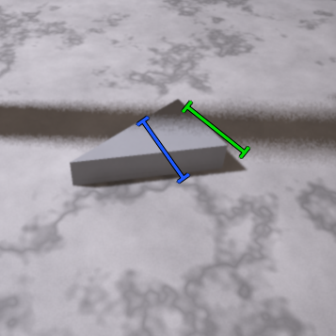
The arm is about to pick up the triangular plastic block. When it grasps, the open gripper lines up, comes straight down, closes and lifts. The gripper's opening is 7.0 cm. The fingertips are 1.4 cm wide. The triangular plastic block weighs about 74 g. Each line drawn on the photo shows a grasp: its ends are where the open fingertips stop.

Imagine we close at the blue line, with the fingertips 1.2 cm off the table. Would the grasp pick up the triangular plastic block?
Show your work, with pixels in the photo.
Open fingertips: [142, 121] and [183, 178]
Way in: clear.
The fingers overlap it by 1.1 cm from their tips.
Width at the pads: 4.7 cm
Once gripped, the pads press on it about 15° from head-on.
Weight: about 74 g
Center of mass: [160, 144], 0.1 cm horizontally from the middle of where it's gripped
The pads can hold that.
Answer: Yes.
